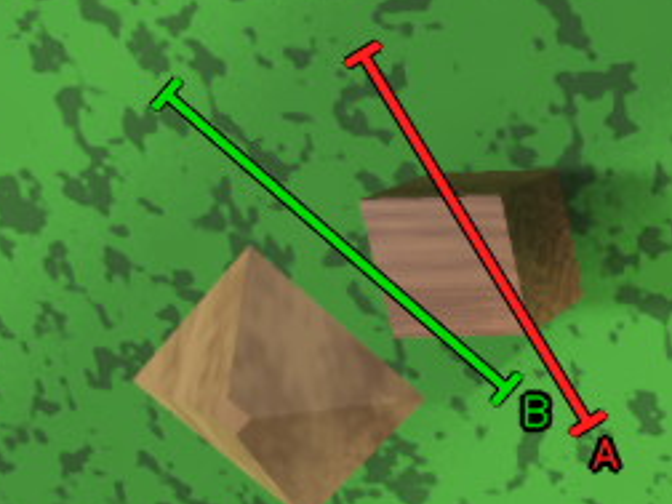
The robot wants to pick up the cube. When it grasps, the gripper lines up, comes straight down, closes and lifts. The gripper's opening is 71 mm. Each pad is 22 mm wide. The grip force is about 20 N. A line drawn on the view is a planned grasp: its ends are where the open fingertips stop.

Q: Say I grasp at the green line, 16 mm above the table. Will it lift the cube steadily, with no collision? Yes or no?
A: No
